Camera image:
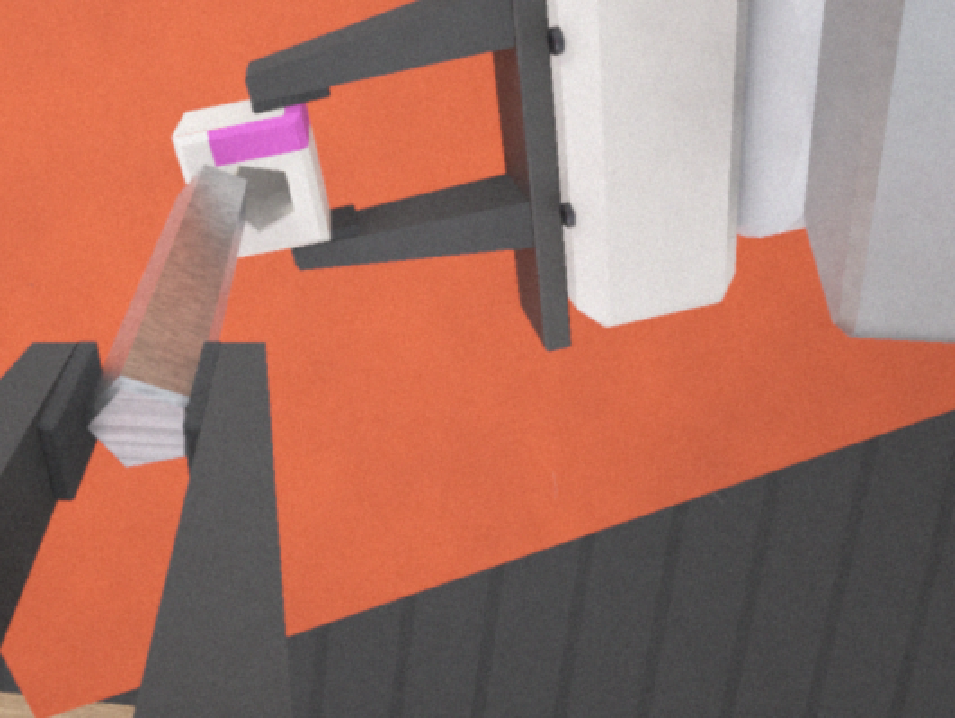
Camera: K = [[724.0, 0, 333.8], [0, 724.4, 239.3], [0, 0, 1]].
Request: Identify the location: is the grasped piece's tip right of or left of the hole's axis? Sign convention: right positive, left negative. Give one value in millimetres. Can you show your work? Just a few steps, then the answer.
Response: Leading end at (216, 196), hole at (260, 198)
Gap along the axis ≈ 2.0 mm
Pushed straight in, it lands at (218, 191)
Its miss has a component of 42.7 px left
Scale that way ≈ 5.31 px/mm
Offset = 42.7 / 5.31 = 8.0 mm
So: -8.0
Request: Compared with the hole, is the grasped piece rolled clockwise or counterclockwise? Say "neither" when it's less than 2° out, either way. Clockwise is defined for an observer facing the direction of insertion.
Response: Clockwise
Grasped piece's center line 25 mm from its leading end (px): (195, 261)
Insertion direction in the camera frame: [-0.01, -0.46, 0.89]
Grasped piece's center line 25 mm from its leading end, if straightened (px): (195, 261)
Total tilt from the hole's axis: 0°
